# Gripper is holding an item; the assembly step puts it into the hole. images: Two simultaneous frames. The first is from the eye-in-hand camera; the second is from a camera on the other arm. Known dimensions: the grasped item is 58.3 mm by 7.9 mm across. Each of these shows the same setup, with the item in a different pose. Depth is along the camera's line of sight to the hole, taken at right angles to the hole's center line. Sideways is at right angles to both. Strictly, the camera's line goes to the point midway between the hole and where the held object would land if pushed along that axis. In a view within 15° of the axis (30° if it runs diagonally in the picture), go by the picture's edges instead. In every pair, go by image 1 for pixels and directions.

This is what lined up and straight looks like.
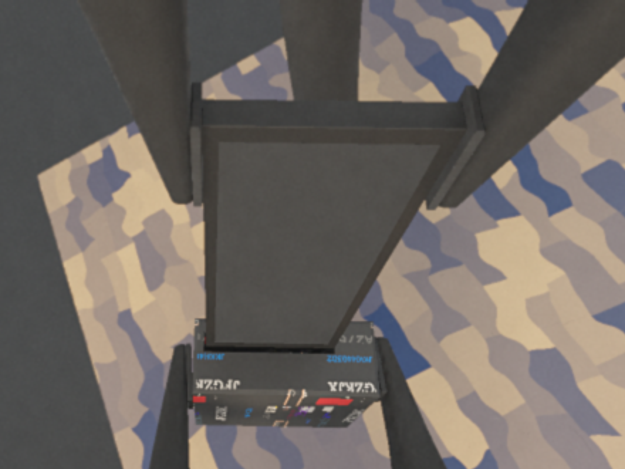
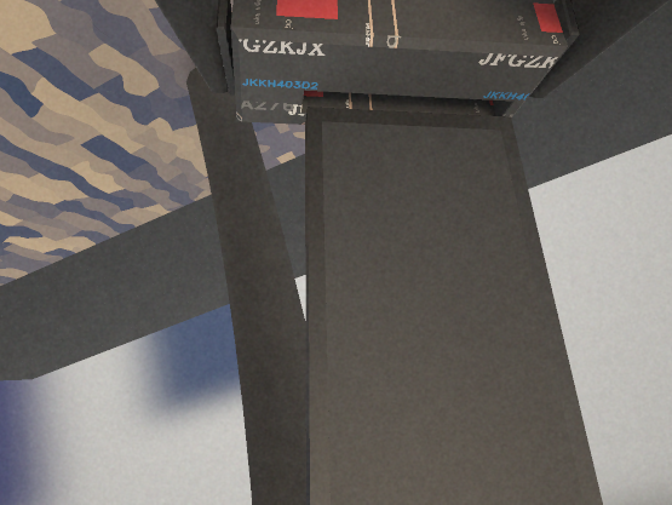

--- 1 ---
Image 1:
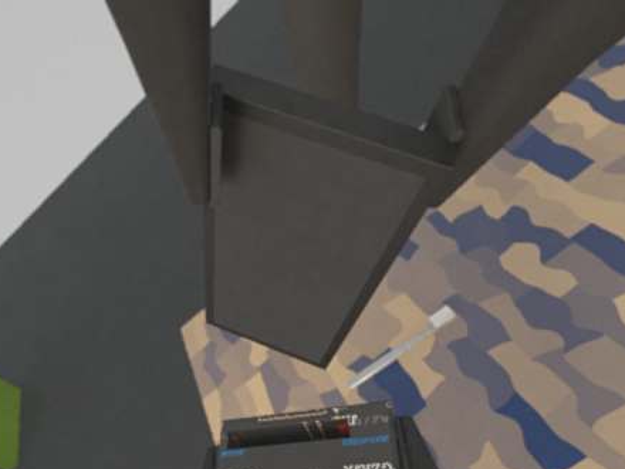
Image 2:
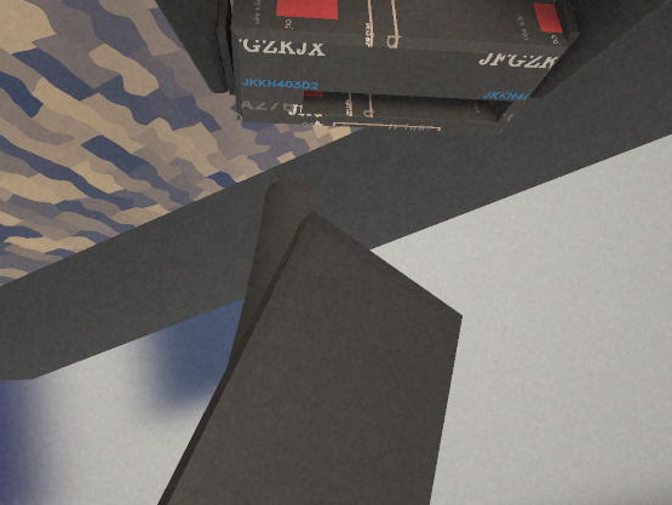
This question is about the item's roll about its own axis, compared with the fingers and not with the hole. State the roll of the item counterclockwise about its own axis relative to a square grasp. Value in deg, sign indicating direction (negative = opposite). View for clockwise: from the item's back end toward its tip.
-22
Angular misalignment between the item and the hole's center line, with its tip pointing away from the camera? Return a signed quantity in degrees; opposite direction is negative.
23
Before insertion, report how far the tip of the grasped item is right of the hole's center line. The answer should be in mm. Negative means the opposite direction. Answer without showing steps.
15
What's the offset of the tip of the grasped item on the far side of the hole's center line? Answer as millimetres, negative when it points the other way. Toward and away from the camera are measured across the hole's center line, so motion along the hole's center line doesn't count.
25

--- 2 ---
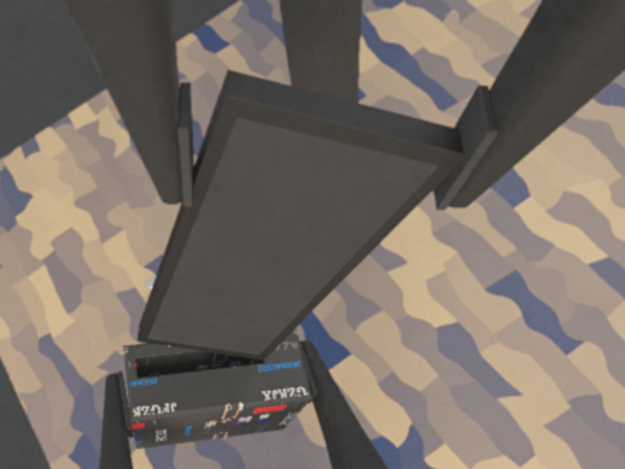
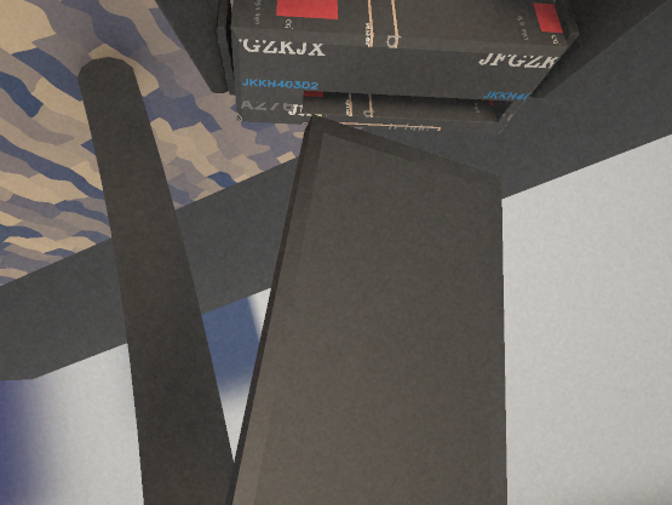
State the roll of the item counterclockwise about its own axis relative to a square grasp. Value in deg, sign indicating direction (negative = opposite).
-2
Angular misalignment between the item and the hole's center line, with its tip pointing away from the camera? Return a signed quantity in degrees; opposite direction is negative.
-3
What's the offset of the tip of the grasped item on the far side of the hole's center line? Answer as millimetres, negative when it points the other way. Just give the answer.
3

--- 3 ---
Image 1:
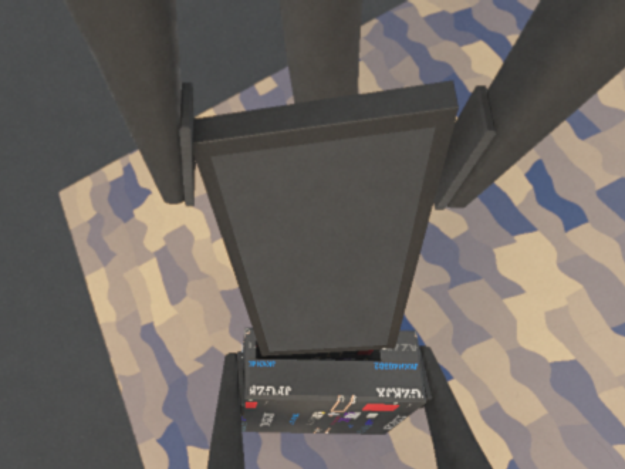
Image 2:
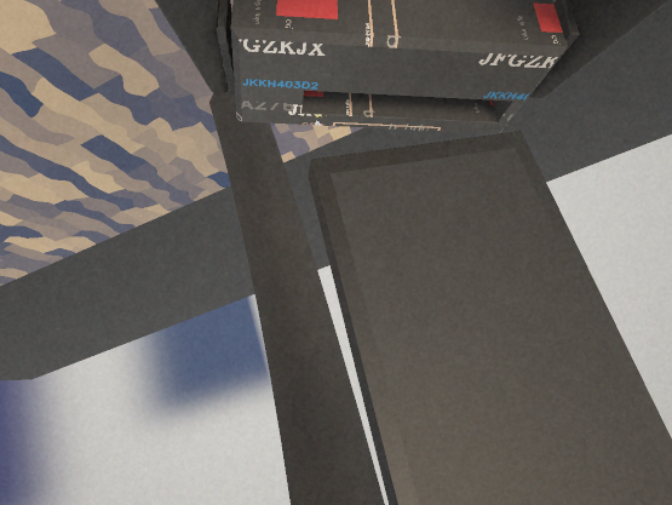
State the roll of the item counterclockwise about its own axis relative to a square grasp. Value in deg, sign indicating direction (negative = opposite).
0
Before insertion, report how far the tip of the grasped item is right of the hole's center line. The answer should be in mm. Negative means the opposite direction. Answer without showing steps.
2
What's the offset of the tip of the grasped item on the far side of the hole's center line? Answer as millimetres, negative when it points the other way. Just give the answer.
-4

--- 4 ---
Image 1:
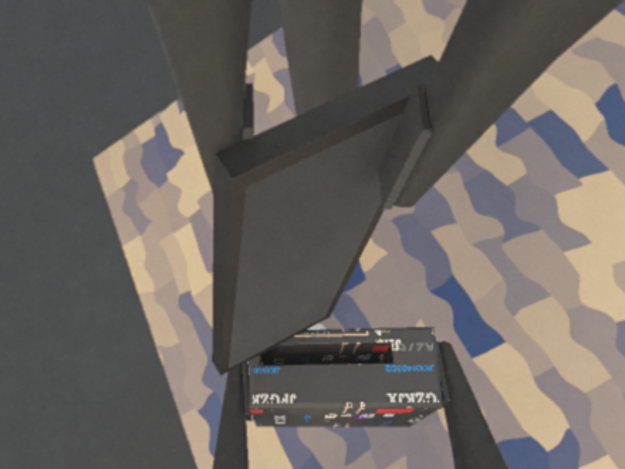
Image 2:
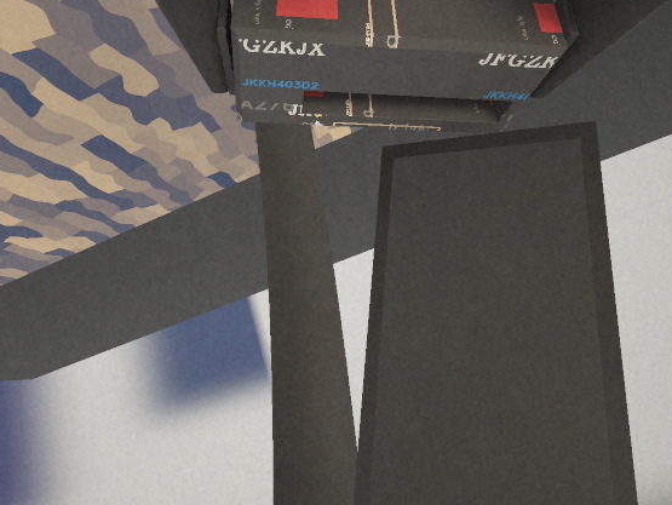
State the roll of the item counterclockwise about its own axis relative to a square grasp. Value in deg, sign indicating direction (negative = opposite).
30
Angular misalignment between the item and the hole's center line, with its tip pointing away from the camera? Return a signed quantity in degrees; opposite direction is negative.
-6
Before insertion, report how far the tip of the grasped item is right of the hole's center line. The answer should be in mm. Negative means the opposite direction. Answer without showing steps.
-25
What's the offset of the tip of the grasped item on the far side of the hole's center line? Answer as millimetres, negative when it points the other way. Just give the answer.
3

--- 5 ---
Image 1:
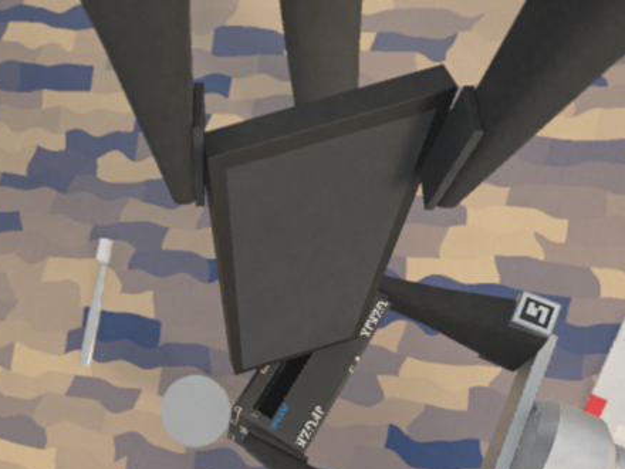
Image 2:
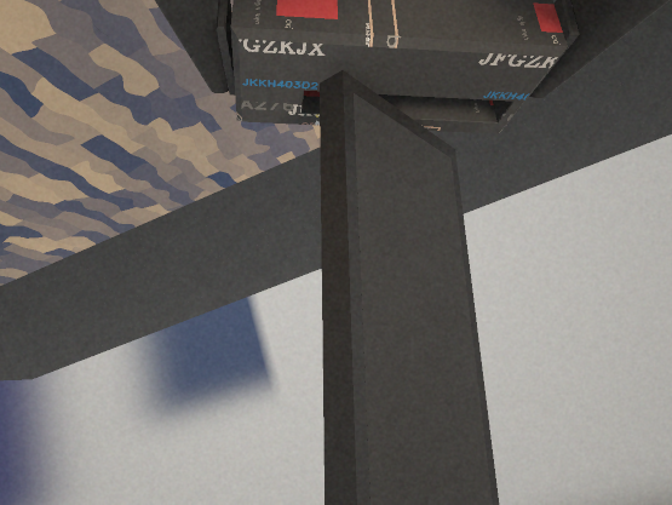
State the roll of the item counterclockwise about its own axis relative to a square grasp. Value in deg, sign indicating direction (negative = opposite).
17
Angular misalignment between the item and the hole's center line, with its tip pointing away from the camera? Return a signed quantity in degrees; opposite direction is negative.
0
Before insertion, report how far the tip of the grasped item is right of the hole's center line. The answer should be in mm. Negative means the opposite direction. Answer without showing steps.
-2
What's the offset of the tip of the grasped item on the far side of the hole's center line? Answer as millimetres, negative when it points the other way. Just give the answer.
3
